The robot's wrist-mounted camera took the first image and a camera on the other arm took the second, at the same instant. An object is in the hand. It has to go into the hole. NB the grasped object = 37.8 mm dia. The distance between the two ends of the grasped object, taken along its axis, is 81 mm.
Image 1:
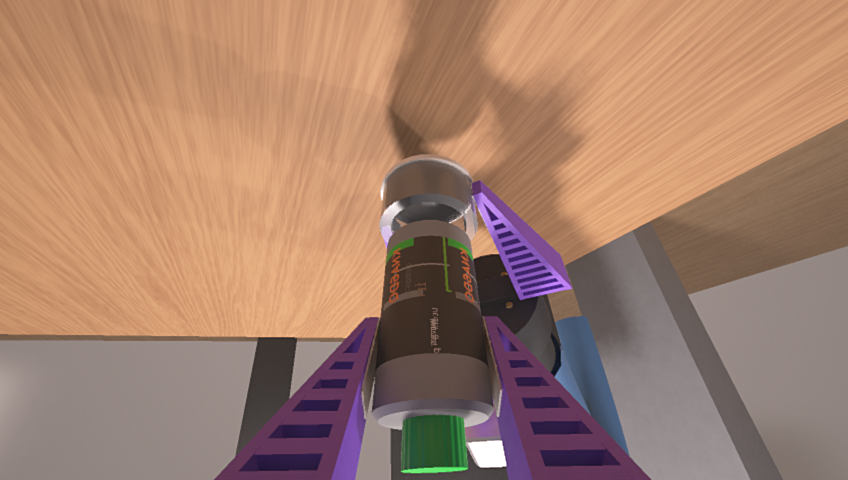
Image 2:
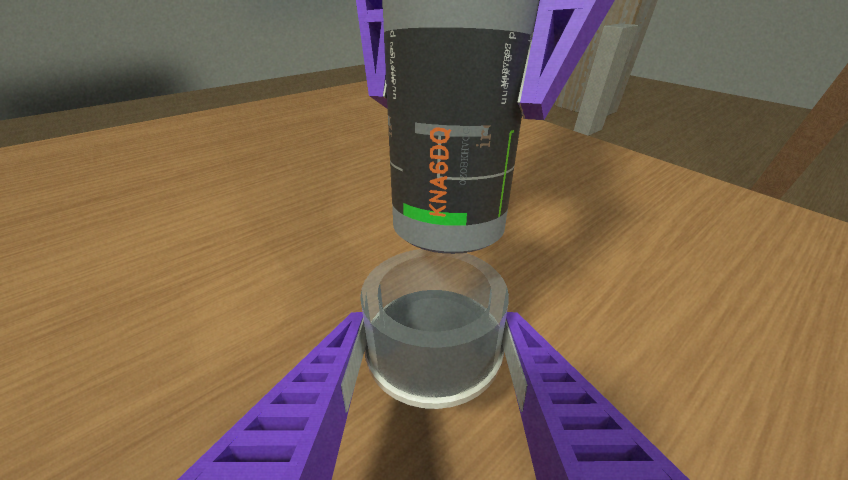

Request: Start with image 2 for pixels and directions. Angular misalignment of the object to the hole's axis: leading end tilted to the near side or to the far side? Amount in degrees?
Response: 2° to the near side

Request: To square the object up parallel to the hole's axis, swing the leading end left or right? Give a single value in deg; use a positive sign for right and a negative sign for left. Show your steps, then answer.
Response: Leading end at (448, 227)
50 mm back along its center line: (456, 61)
If it were straight, that would be at (454, 61)
The difference has a component of 2.9 px right
At about 3.79 px/mm, that's 2.9 / 3.79 = 0.8 mm
Its tail end leans asin(0.8 / 50) = 1° that way, so its leading end points left
Answer: +1

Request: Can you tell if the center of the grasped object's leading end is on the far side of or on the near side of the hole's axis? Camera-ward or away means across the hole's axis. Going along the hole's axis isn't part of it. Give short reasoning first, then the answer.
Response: Image 2: leading end at (448, 227), hole at (434, 287)
Image 1: leading end at (429, 245), hole at (428, 229)
Let g be the gap along the axis, d the offset away from image 2's camera, and s the offset to the right in image 2
s ≈ 4.3 mm
In image 2 it looks 20.4 mm out along the axis: 0.76 g + 0.65 d - 0.02 s = 20.4
In image 1 it looks 7.4 mm out along the axis: 0.77 g - 0.59 d - 0.26 s = 7.4
Solving: g = 18.6 mm, d = 9.8 mm
Answer: far side
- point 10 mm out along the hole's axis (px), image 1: (429, 244)
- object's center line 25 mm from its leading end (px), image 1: (430, 293)
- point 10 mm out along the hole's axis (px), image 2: (434, 264)
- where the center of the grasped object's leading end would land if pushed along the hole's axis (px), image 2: (447, 270)
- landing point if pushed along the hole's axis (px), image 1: (428, 215)

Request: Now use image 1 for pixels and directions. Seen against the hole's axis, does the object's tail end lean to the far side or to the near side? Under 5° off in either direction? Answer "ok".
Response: ok

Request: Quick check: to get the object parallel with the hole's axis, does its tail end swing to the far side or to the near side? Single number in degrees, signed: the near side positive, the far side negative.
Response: -2
